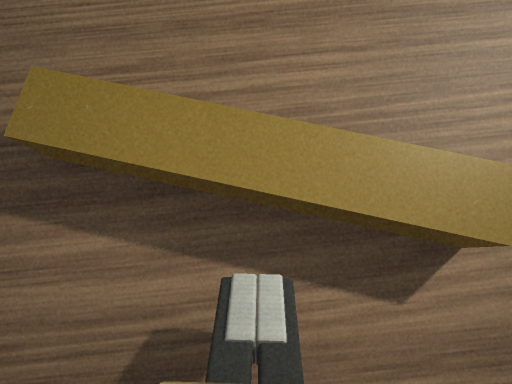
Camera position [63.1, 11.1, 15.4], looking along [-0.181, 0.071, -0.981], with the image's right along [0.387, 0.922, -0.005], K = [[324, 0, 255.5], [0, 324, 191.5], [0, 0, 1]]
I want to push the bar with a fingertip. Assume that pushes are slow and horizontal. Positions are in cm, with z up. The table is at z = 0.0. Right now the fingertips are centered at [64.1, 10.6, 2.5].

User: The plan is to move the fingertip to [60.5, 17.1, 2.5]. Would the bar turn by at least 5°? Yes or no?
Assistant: Yes
